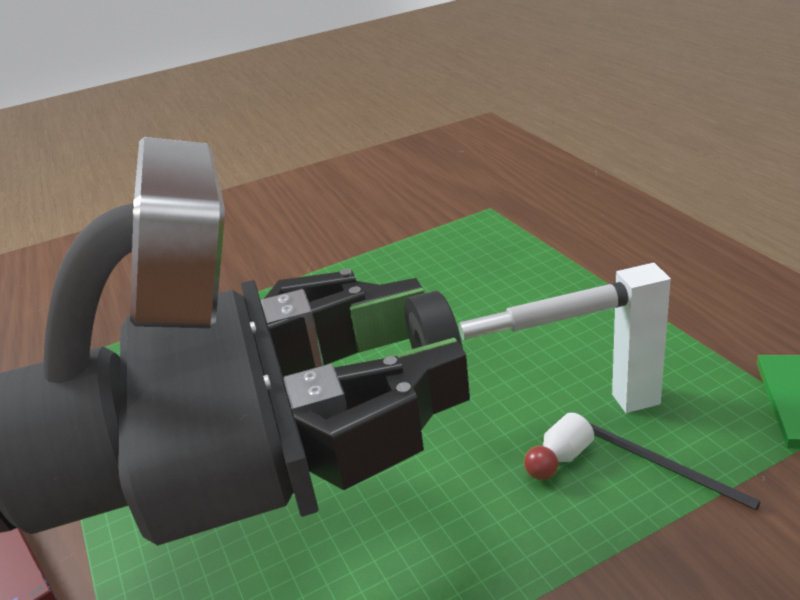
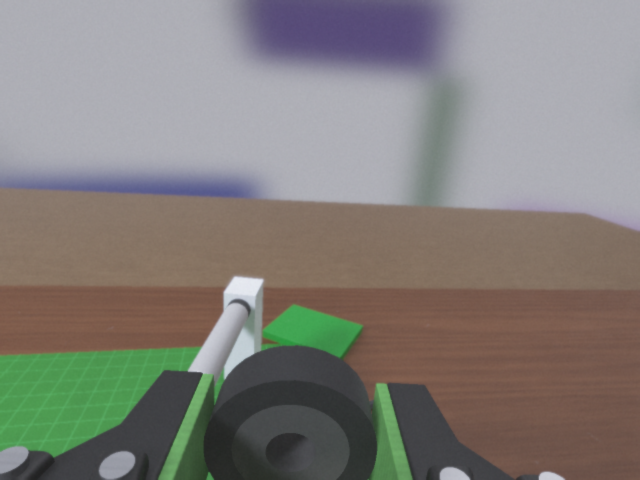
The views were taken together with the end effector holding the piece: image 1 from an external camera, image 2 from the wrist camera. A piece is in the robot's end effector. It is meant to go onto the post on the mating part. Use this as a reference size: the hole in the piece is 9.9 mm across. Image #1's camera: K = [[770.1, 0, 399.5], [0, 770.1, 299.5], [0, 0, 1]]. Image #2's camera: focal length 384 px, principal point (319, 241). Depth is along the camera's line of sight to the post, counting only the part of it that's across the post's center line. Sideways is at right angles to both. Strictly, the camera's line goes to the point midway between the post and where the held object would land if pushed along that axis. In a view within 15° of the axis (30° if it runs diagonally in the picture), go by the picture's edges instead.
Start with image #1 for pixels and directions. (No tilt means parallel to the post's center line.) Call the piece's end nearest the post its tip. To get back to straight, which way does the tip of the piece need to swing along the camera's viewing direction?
Toward the camera
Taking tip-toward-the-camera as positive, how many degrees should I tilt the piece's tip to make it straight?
4 degrees
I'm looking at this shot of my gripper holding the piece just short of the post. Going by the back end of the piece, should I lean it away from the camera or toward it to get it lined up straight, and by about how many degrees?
Away from the camera, 4°
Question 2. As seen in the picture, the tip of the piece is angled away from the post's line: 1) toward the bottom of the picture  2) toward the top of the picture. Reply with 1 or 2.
2
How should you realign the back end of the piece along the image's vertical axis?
Tilt it up
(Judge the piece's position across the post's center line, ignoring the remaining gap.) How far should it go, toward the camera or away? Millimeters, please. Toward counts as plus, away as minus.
-44.5 mm
